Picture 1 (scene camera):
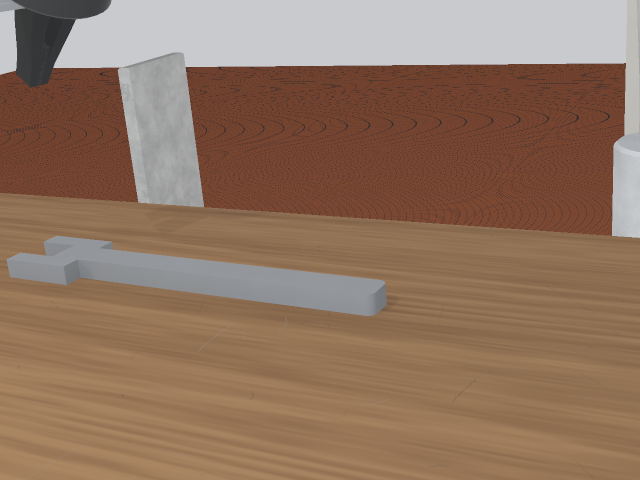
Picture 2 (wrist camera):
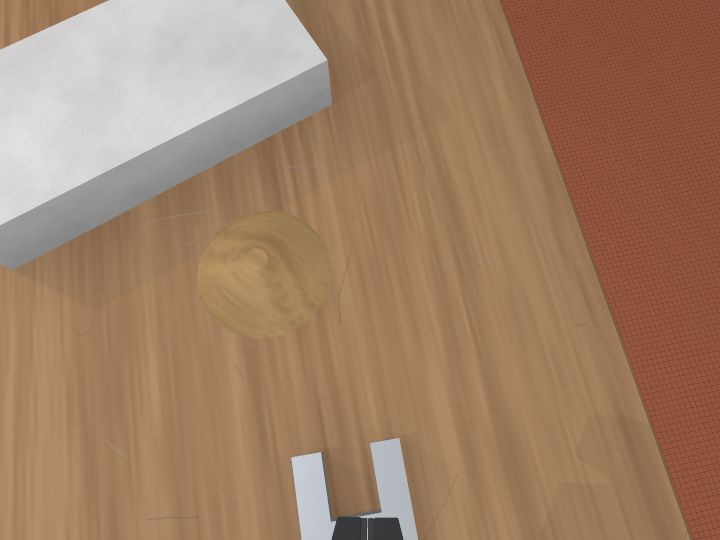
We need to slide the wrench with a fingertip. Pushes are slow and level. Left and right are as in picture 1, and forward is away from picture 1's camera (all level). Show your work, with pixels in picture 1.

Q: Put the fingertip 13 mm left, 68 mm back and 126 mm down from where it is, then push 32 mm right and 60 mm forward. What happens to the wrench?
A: Center of mass: (173, 273)
Path: (18, 294) to (88, 257)
Looking along the push, its line passes 80 mm left of the center of mass.
Pushing on the left turns it clockwise.
Answer: It slides, and turns clockwise by about 15° (seen from above).
